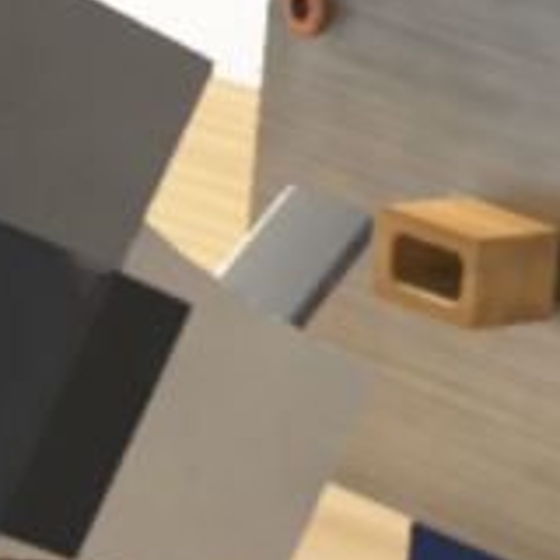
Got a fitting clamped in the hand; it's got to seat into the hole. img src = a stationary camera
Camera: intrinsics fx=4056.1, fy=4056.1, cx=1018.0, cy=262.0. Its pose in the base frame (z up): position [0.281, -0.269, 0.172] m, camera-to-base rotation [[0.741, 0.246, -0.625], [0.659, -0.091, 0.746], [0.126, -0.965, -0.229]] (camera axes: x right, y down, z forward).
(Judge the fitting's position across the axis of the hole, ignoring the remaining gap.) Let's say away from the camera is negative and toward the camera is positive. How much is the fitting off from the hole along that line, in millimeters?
-2.9 mm
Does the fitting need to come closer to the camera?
Yes.
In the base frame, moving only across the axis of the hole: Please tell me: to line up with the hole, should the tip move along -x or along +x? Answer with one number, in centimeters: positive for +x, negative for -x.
0.41
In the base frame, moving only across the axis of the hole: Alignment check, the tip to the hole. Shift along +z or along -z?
-z
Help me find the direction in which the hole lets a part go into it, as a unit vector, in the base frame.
[0.00, 1.00, 0.00]
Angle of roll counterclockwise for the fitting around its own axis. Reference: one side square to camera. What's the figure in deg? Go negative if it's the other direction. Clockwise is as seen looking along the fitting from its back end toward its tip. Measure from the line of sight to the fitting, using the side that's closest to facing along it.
23
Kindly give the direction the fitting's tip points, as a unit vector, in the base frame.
[-0.40, 0.83, 0.38]
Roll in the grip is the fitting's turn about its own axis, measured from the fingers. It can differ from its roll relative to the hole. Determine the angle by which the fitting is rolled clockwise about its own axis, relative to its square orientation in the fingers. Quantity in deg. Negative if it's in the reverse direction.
23
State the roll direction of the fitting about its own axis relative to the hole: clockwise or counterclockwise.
Clockwise
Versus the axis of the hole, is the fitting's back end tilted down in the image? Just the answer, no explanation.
Yes
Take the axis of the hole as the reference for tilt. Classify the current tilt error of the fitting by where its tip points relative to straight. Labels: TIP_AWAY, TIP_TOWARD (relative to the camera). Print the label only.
TIP_AWAY
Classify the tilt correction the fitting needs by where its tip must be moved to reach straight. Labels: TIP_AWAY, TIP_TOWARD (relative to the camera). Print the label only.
TIP_TOWARD
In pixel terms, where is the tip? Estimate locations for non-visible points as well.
[330, 213]
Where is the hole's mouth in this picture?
[425, 268]
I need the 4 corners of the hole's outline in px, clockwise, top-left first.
[392, 230], [462, 256], [458, 306], [387, 279]
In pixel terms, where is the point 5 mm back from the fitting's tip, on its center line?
[298, 252]
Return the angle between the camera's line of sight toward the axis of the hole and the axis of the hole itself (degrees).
50°
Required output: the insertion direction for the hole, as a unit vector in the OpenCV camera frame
[0.66, -0.09, 0.75]
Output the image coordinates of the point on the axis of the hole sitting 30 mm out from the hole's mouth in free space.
[63, 311]
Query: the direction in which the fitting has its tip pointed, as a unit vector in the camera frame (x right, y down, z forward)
[0.30, -0.54, 0.78]
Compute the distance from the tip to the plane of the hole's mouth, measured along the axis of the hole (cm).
0.53 cm
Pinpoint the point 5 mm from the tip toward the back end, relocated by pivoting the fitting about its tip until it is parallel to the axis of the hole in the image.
[272, 219]
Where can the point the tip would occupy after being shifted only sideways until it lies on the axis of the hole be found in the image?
[365, 275]
